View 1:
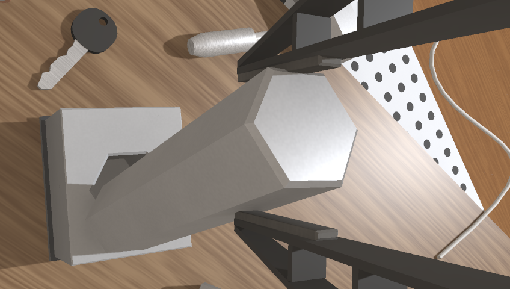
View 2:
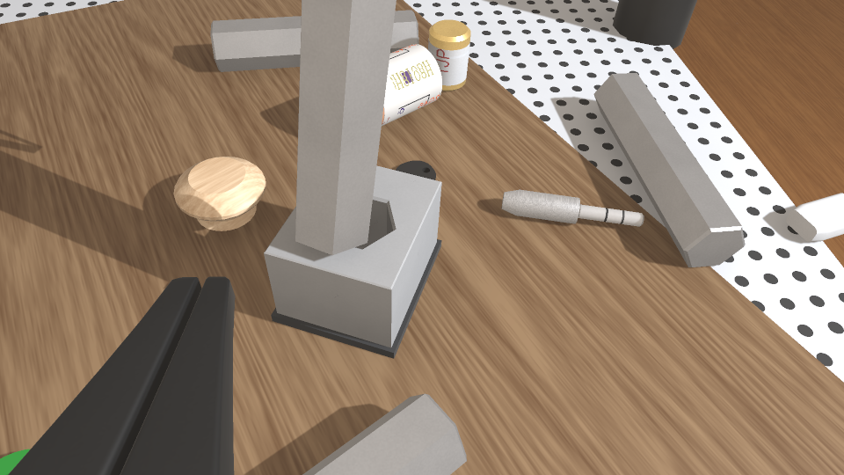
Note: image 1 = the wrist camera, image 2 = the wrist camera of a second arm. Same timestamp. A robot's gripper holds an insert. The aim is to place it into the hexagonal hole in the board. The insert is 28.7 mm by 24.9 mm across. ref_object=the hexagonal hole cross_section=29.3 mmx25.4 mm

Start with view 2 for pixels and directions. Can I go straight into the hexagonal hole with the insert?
Not yet. Swing the insert's rear end 7° left and 8° closer to the camera, pivoting on its leading end. Turn it 4° counterclockwise, as seen from its rear end. Shift the insert 10 mm right and 8 mm farther from the camera. Then slide it straight in.
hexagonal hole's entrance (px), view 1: (130, 187)
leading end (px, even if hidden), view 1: (122, 218)
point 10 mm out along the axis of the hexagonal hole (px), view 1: (138, 186)
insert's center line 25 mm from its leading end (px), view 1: (145, 207)
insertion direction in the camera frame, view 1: [-0.50, 0.08, 0.87]
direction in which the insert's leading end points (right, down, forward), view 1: [-0.52, 0.26, 0.81]
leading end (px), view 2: (331, 232)
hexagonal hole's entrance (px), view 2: (356, 218)
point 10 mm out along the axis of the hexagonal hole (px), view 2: (355, 199)
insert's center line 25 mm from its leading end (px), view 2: (335, 173)
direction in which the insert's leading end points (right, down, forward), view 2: [-0.15, 0.78, 0.61]
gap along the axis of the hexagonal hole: 3 mm
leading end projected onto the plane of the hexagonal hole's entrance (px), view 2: (331, 236)
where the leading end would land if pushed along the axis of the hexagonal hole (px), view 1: (120, 218)
